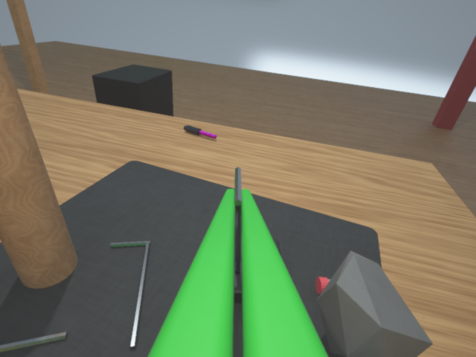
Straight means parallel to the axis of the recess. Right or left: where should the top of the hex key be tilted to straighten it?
right
